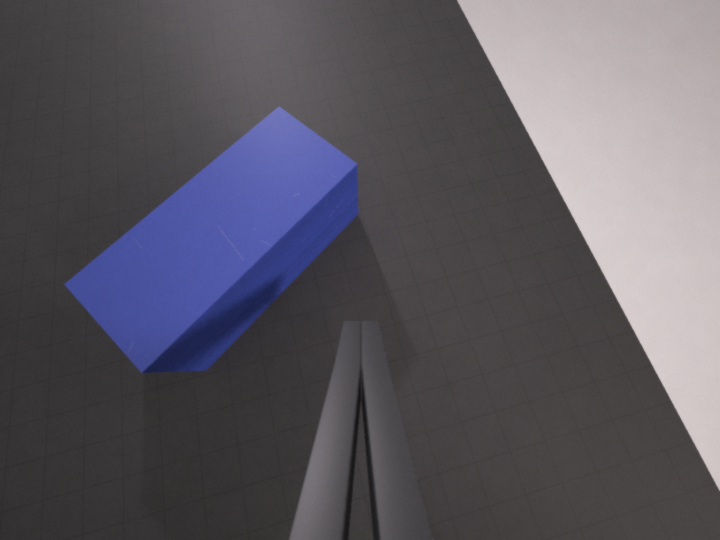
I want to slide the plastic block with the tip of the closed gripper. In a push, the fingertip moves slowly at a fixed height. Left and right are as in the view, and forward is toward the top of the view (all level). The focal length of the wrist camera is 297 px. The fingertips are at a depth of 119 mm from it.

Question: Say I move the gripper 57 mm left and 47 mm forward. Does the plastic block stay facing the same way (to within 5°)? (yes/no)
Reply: yes

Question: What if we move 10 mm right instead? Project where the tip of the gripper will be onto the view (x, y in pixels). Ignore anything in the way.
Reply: (384, 339)

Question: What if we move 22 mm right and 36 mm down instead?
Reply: (403, 345)
